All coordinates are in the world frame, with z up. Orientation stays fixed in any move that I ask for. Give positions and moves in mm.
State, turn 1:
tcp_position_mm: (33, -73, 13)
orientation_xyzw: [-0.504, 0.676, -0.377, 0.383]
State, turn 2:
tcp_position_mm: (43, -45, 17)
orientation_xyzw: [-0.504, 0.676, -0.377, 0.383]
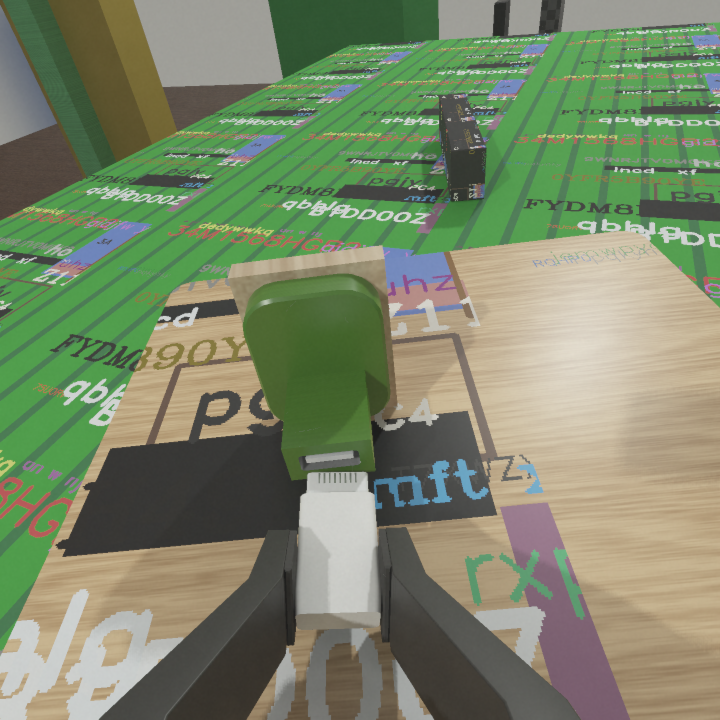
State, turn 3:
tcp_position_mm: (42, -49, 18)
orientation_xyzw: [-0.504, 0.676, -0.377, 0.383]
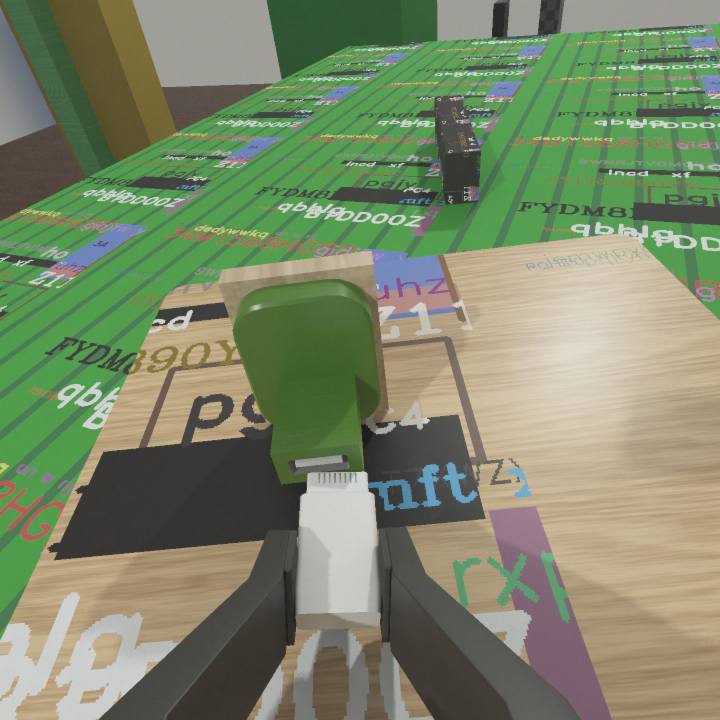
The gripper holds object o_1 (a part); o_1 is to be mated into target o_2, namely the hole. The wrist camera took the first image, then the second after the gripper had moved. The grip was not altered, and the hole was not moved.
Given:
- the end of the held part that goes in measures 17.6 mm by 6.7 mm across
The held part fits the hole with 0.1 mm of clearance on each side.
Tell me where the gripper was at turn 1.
(33, -73, 13)

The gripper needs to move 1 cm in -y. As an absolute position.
(42, -59, 18)
